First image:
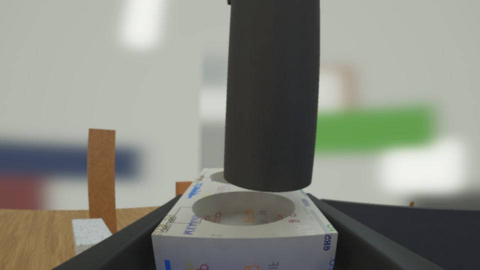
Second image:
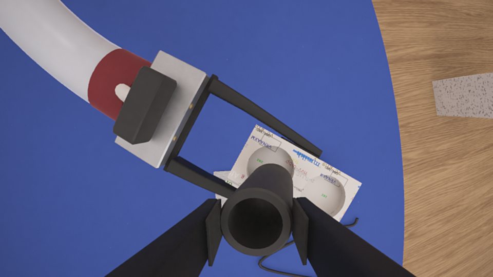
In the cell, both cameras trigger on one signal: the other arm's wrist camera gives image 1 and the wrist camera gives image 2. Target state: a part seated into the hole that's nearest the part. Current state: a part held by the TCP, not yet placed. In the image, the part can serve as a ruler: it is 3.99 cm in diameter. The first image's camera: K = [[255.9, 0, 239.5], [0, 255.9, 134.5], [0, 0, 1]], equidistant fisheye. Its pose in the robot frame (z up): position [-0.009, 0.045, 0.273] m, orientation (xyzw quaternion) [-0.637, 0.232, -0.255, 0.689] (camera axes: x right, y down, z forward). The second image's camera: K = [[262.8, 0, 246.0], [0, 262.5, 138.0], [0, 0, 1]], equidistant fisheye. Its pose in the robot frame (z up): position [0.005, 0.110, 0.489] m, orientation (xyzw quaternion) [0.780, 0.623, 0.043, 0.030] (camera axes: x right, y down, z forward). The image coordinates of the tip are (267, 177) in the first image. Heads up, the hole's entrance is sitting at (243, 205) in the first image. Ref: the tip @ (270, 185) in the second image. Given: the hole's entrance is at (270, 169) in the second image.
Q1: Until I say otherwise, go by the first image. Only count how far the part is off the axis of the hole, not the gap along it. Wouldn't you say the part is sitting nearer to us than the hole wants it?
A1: No
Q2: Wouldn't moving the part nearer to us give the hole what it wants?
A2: Yes
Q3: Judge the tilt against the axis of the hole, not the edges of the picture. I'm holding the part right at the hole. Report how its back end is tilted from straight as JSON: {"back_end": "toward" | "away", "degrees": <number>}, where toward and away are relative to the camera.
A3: {"back_end": "toward", "degrees": 3.8}
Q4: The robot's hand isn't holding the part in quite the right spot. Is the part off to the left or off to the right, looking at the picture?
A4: It's off to the right.
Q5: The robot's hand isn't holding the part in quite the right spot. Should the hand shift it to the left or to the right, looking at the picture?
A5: It should shift it to the left.
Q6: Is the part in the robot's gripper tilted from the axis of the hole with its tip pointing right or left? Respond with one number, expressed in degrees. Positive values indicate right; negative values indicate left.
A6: -3.4
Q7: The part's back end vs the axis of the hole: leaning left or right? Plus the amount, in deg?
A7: 3.4° right
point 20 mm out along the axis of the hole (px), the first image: (243, 160)
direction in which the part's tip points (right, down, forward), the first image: [-0.04, 0.99, 0.13]
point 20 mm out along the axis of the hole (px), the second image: (270, 172)
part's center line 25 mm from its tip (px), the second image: (268, 191)
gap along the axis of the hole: 11.0 mm
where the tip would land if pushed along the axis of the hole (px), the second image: (270, 182)
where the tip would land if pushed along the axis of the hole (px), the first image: (267, 200)
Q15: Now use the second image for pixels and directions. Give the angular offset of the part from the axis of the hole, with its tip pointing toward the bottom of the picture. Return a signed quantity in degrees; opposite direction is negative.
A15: -1.0
